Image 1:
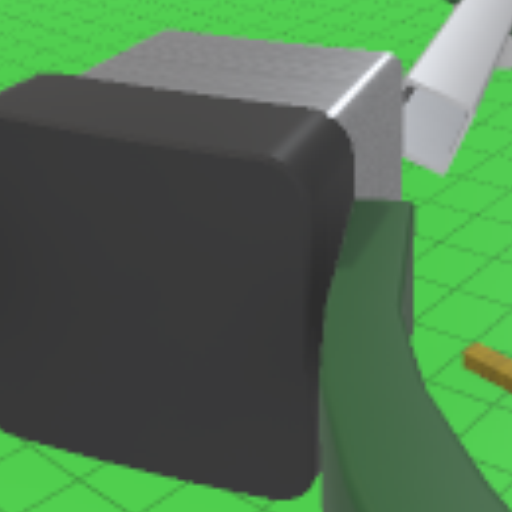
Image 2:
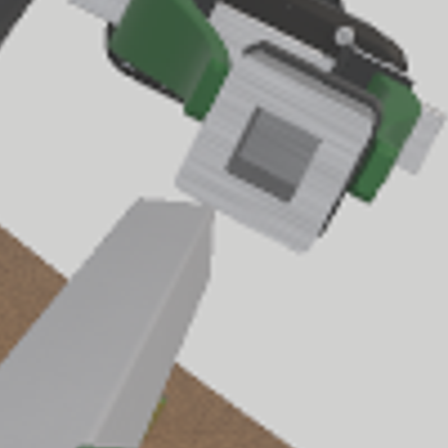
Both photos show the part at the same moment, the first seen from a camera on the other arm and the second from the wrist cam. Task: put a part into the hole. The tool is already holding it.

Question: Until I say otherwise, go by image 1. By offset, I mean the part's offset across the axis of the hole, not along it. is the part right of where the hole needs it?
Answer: yes
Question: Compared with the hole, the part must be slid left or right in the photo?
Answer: Left
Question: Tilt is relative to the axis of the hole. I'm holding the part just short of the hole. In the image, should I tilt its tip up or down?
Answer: Down
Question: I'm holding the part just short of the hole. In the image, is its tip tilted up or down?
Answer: Up
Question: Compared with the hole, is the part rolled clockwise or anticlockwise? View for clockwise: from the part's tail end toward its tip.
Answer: Anticlockwise
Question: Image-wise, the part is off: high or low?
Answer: Low
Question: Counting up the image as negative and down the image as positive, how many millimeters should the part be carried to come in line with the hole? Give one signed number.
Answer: -10 mm
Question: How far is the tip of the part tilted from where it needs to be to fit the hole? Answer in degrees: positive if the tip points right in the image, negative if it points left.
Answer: +3°
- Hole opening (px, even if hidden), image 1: (274, 165)
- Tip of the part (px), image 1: (424, 126)
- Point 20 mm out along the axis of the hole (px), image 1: (337, 103)
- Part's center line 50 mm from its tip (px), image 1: (473, 41)
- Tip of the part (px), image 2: (172, 240)
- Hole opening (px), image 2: (272, 155)
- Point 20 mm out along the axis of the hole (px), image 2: (259, 171)
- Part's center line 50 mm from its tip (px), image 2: (97, 366)
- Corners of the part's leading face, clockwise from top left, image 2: (135, 197), (215, 205), (209, 282), (130, 274)
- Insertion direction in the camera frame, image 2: [0.03, 0.07, 1.00]
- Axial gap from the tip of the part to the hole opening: 4.2 cm
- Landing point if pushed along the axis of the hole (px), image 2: (217, 193)
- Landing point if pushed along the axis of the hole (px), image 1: (327, 264)
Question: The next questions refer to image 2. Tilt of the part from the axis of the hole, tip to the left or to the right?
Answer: Left
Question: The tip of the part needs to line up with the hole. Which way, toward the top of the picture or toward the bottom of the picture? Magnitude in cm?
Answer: Up, 0.6 cm
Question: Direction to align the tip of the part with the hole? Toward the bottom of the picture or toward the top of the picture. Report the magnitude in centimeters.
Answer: Up, 0.6 cm
